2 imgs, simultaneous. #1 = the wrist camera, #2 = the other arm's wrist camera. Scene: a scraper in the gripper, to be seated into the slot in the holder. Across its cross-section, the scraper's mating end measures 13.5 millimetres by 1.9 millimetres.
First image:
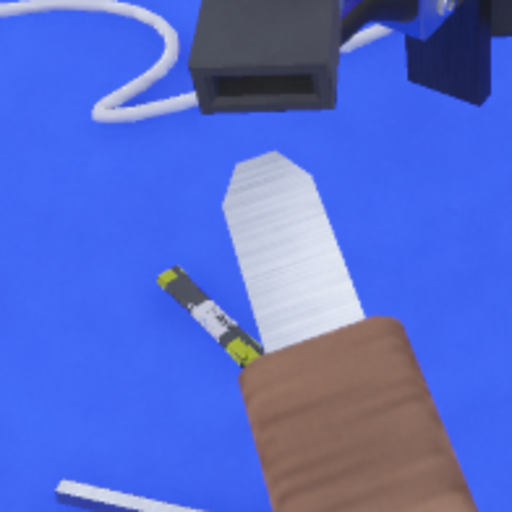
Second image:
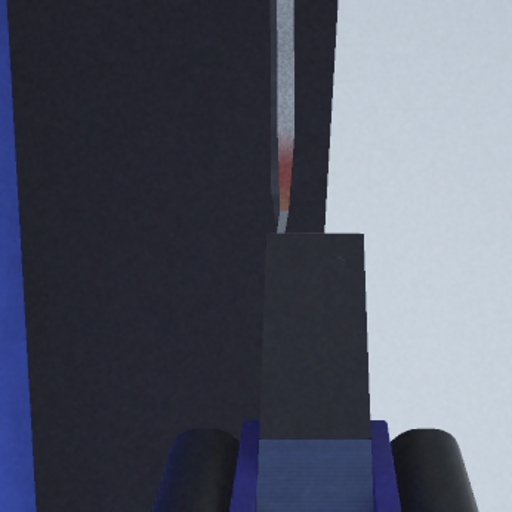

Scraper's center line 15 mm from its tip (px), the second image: (281, 107)
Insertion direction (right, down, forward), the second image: [0.00, 0.88, -0.47]
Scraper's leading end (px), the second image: (282, 222)
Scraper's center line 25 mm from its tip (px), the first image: (296, 279)
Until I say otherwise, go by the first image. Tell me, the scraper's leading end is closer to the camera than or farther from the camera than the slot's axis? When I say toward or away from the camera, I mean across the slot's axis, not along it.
Farther
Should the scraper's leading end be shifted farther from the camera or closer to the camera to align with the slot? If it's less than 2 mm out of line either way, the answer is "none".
Closer
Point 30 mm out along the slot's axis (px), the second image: (315, 110)
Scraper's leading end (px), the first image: (256, 159)
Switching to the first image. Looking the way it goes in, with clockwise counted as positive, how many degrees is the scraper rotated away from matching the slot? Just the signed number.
-6.1
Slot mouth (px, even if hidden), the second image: (315, 297)
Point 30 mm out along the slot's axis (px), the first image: (243, 231)
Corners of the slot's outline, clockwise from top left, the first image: (210, 81), (311, 77), (314, 97), (215, 100)
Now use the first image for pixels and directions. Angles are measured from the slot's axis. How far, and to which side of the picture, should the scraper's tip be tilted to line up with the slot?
17.3° to the right
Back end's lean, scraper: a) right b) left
a
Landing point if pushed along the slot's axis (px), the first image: (263, 109)
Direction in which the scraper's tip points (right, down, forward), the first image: [-0.33, -0.74, 0.59]
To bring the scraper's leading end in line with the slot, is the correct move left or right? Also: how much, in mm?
0.5 mm left
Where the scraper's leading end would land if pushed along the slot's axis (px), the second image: (280, 300)
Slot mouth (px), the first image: (263, 89)
